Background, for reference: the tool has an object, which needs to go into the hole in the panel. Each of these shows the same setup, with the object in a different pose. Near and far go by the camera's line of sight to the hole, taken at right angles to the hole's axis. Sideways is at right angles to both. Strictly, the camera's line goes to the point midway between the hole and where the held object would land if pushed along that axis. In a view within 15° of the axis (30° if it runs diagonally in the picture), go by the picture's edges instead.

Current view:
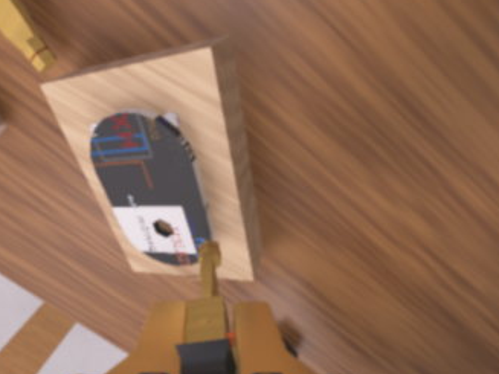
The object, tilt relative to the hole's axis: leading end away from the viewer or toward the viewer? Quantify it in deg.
16° away

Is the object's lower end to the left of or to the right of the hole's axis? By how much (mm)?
19.3 mm right

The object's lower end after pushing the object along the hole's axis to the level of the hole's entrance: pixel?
[213, 241]

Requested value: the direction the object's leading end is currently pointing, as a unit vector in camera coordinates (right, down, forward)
[0.00, -0.57, 0.82]

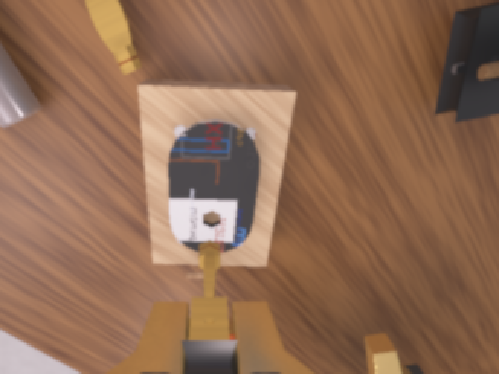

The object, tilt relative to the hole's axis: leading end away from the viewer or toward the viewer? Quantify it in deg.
0°

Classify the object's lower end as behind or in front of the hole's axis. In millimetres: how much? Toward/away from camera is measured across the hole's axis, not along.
6.8 mm in front

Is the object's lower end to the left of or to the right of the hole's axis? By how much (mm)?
1.0 mm left

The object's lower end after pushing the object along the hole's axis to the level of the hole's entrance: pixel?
[209, 206]

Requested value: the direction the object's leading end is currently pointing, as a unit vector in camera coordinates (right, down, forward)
[0.00, -0.57, 0.82]

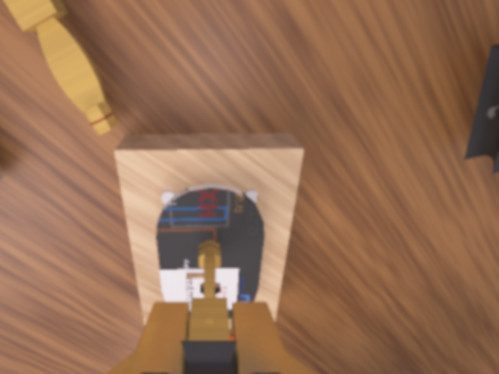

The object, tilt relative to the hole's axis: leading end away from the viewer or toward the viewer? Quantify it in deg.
0°

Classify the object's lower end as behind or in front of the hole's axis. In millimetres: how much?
20.7 mm in front

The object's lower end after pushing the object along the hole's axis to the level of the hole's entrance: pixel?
[209, 246]

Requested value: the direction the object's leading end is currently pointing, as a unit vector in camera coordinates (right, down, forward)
[0.00, -0.57, 0.82]

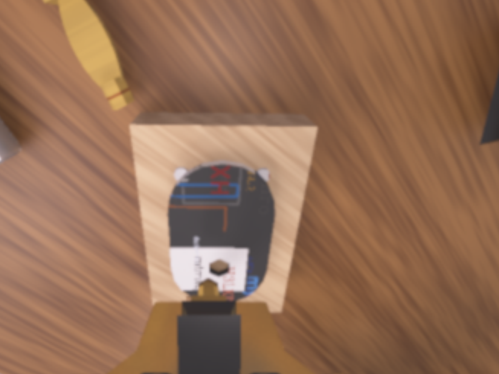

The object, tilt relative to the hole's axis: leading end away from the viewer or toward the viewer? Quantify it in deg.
28° away

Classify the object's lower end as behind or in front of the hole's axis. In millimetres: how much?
1.6 mm behind

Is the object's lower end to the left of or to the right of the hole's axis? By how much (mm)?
4.5 mm left

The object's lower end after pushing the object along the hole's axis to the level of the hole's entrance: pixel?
[208, 271]

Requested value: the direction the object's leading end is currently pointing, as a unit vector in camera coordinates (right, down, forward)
[-0.01, -0.13, 0.99]

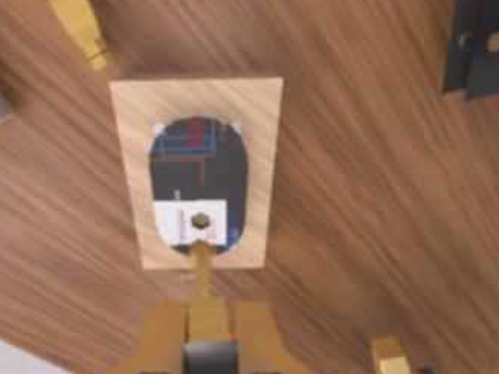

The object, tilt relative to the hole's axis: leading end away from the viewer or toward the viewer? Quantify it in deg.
0°

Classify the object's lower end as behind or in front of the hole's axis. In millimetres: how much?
4.2 mm in front

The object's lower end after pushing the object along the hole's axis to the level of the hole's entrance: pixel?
[200, 213]

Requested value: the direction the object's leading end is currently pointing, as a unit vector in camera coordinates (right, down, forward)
[-0.09, -0.58, 0.81]

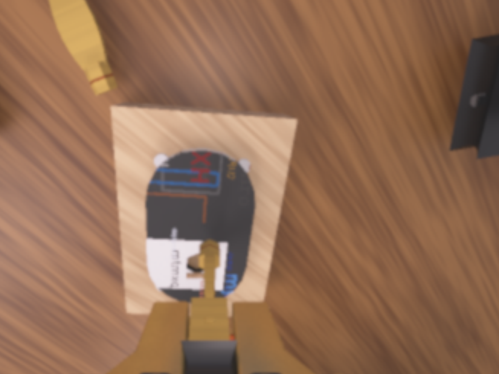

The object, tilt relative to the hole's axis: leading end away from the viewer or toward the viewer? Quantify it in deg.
6° toward

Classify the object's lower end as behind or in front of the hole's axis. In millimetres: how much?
9.6 mm in front

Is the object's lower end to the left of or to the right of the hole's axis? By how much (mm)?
5.0 mm right

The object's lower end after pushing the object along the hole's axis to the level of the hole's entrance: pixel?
[209, 242]

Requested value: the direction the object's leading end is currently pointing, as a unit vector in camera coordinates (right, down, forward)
[0.00, -0.57, 0.82]

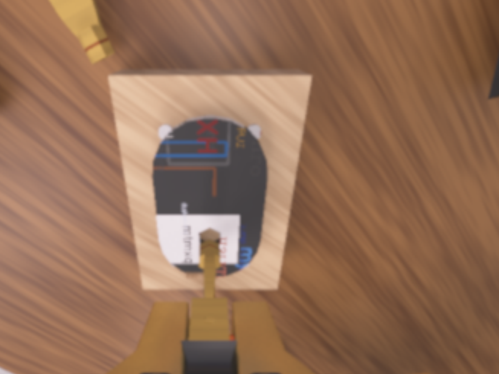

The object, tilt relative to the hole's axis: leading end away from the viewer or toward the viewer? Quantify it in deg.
0°

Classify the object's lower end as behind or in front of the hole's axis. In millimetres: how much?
0.0 mm

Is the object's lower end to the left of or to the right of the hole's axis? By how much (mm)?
0.0 mm

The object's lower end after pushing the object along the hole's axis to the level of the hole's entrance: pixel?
[209, 238]

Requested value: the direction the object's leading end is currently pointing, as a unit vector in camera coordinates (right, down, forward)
[0.00, -0.57, 0.82]

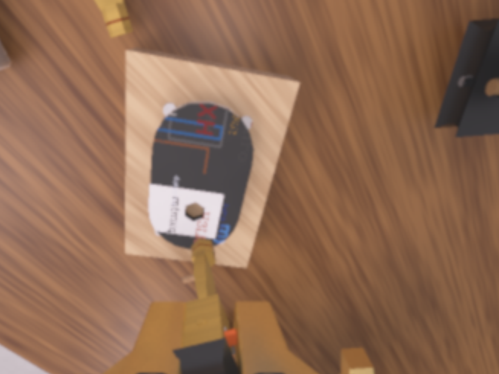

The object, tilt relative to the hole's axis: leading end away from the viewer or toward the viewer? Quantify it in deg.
1° toward

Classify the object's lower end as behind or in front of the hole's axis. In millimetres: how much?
0.5 mm behind

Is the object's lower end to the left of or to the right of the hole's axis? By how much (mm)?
3.8 mm right

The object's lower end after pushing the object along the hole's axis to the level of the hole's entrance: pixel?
[203, 213]

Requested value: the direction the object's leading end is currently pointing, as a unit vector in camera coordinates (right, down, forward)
[-0.05, -0.59, 0.81]
